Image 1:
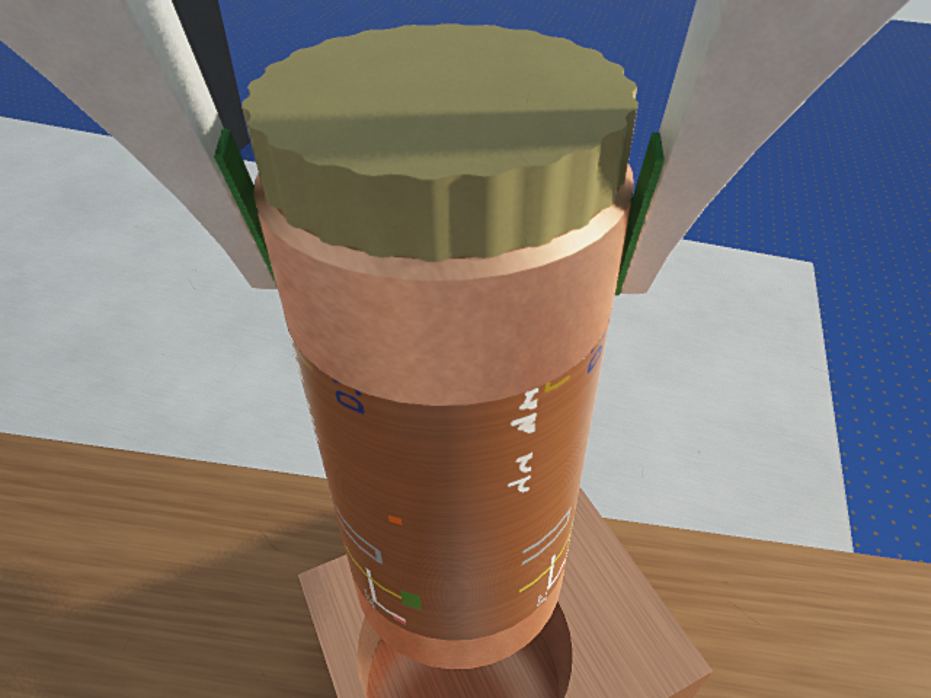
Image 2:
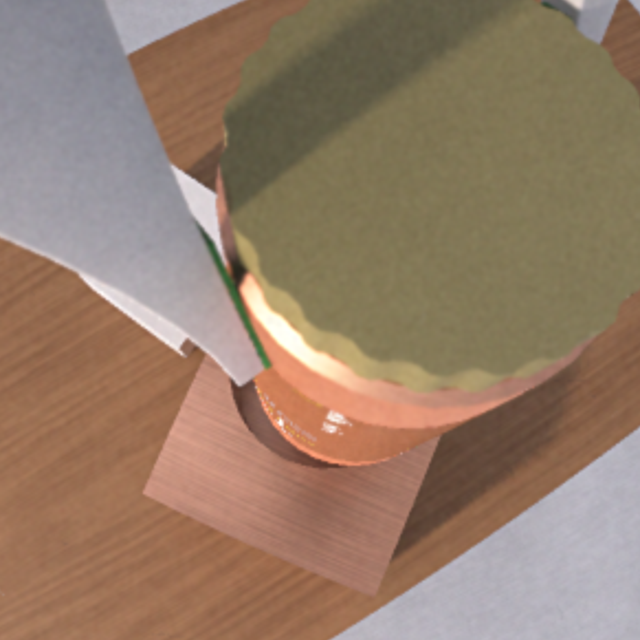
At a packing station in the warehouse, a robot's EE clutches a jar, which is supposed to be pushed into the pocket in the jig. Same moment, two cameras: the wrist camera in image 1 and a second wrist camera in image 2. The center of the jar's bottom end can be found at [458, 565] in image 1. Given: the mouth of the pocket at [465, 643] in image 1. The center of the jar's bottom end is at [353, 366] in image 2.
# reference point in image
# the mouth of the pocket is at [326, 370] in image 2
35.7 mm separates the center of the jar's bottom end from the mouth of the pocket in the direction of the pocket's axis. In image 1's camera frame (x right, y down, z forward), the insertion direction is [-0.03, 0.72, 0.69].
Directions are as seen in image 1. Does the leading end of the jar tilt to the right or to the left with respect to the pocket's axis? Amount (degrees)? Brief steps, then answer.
Leading end at [458, 565]
50 mm back along its center line: [455, 464]
If it were straight, that would be at [461, 468]
The difference has a component of 6.2 px to the left
At about 3.97 px/mm, that's 6.2 / 3.97 = 1.6 mm
Its rear end leans asin(1.6 / 50) = 2° that way, so its leading end points to the right
=> 2° right
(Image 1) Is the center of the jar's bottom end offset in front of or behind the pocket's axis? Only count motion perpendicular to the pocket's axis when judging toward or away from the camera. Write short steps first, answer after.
Leading end at [458, 565], pocket at [465, 643]
Gap along the axis ≈ 35.7 mm
Pushed straight in, it lands at [457, 616]
Its miss has a component of 26.8 px away from the viewer
Scale that way ≈ 2.97 px/mm
Offset = 26.8 / 2.97 = 9.0 mm
=> Behind
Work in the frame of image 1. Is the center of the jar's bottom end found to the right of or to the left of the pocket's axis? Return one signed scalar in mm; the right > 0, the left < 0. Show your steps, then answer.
Leading end at [458, 565], pocket at [465, 643]
Gap along the axis ≈ 35.7 mm
Pushed straight in, it lands at [457, 616]
Its miss has a component of 8.8 px to the left
Scale that way ≈ 2.96 px/mm
Offset = 8.8 / 2.96 = 3.0 mm
=> -3.0
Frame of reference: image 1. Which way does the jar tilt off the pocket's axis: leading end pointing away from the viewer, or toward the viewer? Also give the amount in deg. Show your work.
If it were straight, the jar would be seen about 28° from end-on
It's seen about 29° from end-on
Its rear end leans 29 - 28 = 1° away from the viewer, so its leading end points toward the viewer
=> 1° toward
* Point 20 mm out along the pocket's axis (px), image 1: [466, 617]
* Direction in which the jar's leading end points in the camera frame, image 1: [0.01, 0.73, 0.68]
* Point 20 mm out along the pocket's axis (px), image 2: [327, 360]
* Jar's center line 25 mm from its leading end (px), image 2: [361, 349]
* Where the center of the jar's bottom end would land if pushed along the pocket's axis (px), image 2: [348, 385]
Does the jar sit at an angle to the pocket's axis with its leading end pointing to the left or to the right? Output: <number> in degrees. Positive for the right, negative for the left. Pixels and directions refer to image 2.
-2
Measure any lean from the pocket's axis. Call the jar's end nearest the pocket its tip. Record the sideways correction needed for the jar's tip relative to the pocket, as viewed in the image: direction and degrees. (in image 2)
Right, 2°
